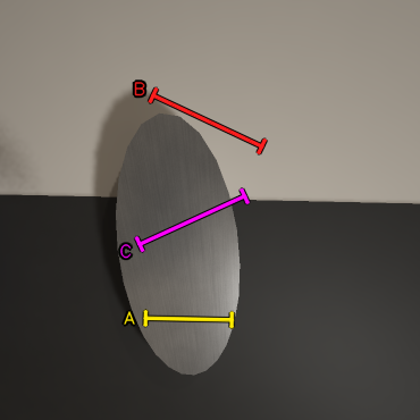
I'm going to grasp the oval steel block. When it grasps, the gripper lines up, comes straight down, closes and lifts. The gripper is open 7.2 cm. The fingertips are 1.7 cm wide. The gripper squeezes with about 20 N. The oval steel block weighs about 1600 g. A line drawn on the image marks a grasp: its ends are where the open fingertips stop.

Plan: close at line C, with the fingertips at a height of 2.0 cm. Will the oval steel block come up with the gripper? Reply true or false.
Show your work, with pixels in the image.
Open fingertips: (139, 244) and (244, 196)
Way in: clear.
Between the pads: nothing. They close 0.4 cm short of it.
Answer: false
